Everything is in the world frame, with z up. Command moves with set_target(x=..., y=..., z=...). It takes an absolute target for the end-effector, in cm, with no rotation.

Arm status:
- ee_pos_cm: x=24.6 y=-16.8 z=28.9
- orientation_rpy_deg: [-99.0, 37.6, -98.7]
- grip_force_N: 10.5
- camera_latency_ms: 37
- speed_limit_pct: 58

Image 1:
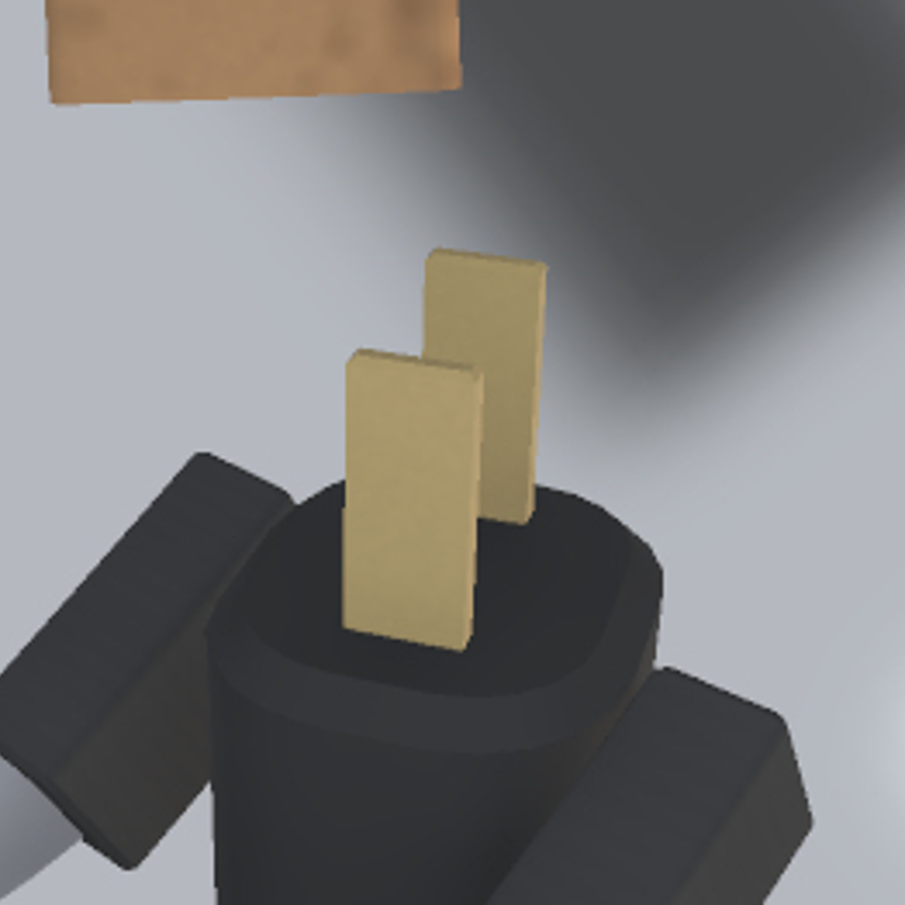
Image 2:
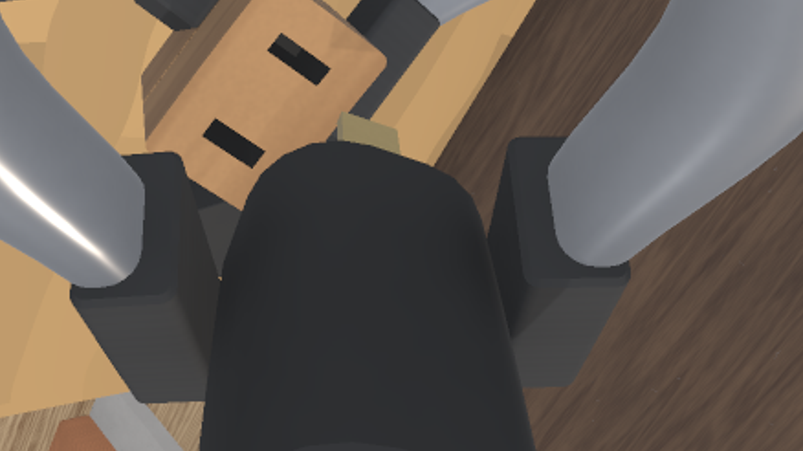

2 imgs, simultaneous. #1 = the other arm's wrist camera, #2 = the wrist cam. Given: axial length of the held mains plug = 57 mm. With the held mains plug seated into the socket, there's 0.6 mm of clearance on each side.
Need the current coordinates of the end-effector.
x=24.6 y=-16.8 z=28.9
